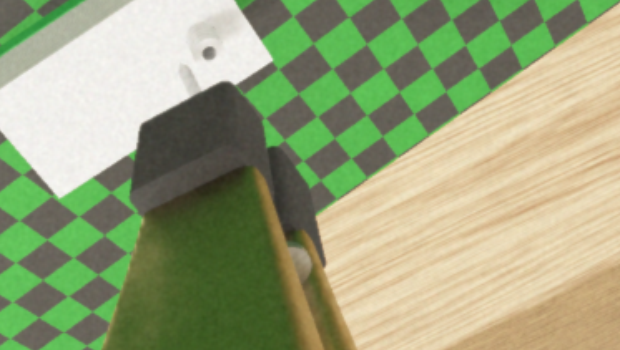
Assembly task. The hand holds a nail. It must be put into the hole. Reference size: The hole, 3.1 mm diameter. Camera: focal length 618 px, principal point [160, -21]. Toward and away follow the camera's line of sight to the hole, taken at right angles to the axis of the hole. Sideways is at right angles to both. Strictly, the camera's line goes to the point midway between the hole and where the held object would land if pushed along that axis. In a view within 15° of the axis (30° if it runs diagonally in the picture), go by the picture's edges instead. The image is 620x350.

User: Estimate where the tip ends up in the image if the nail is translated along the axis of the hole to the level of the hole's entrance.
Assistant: [180, 63]

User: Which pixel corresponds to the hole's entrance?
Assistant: [209, 53]

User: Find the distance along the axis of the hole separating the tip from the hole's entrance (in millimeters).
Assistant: 0.2

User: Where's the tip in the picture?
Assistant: [180, 63]

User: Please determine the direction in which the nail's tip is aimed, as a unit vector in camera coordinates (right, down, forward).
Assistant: [-0.17, -0.26, 0.95]

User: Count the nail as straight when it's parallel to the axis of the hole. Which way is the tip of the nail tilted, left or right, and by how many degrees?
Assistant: Left, 3 degrees

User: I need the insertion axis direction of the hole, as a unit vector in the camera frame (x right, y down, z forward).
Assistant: [-0.11, -0.27, 0.95]

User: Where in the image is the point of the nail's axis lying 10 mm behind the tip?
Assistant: [190, 84]
